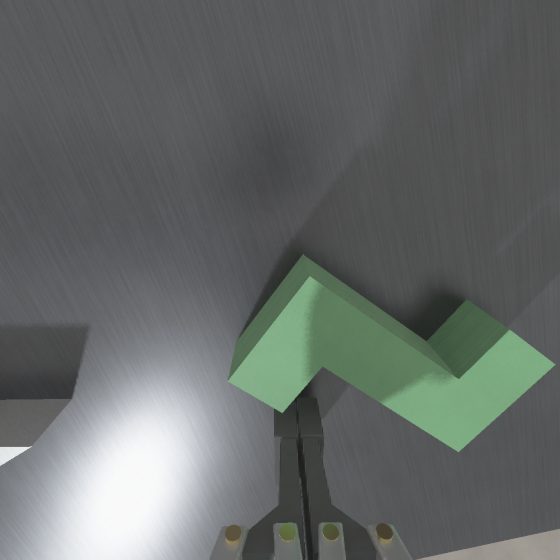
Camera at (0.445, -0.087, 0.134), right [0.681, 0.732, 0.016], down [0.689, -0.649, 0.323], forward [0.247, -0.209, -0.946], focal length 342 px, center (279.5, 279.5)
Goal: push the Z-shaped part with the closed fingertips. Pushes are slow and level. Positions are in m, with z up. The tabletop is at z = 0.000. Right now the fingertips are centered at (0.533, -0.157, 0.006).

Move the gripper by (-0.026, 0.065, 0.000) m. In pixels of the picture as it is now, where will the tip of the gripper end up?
(370, 291)

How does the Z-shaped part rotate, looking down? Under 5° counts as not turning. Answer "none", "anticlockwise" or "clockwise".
clockwise

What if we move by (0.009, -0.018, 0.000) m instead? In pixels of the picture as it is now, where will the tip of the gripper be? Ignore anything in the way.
(280, 452)

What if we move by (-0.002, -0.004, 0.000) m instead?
(286, 423)

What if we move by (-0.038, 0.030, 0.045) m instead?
(292, 393)
